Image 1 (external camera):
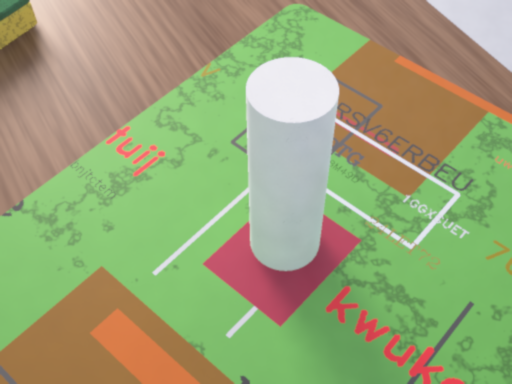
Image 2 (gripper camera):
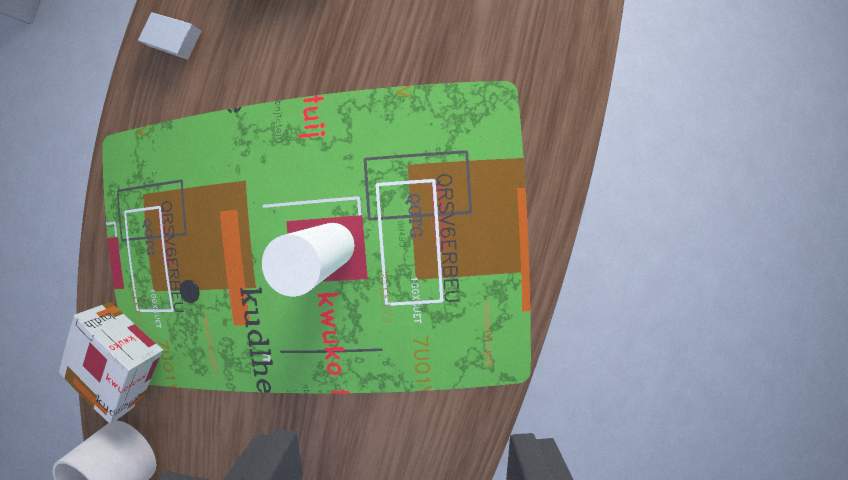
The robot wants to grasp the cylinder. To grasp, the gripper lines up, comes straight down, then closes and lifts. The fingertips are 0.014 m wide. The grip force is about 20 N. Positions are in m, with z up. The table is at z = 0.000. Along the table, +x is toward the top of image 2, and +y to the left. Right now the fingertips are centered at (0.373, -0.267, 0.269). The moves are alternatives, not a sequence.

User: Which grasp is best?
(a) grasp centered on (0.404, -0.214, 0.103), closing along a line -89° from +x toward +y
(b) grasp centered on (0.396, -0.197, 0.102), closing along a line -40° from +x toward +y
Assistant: (b)

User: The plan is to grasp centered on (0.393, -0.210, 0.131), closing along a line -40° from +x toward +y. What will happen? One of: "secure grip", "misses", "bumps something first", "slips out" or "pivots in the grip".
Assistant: misses

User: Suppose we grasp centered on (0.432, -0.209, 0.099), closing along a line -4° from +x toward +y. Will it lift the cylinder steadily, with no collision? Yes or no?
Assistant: No
